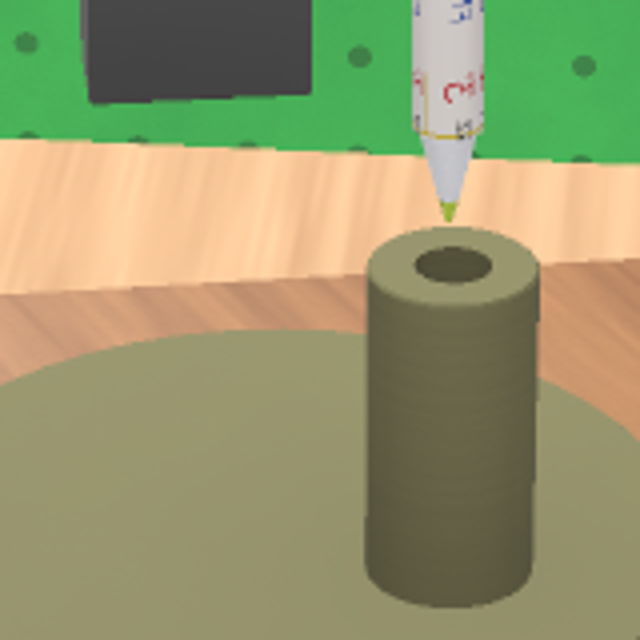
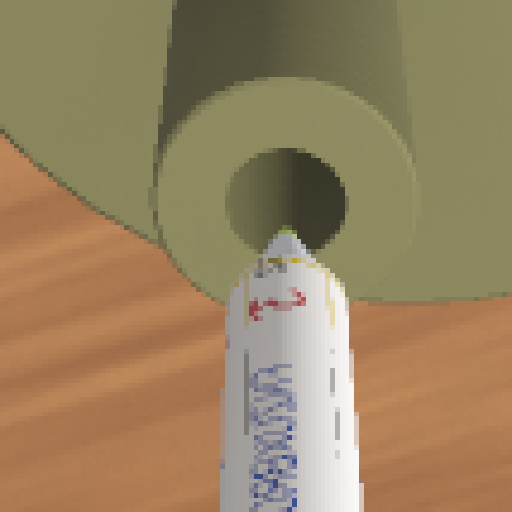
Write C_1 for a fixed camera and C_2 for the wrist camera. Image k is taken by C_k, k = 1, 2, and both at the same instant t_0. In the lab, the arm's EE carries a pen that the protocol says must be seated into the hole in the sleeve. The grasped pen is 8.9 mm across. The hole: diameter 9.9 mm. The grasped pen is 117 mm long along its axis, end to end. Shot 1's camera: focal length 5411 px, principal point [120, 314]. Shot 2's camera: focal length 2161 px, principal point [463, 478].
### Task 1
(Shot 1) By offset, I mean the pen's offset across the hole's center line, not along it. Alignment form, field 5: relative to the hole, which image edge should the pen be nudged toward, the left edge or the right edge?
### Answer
Right edge
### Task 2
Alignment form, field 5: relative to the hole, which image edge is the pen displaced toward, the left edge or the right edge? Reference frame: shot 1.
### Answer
Left edge
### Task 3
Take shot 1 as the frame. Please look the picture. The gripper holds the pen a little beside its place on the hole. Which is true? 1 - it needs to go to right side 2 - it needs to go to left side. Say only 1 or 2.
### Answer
1
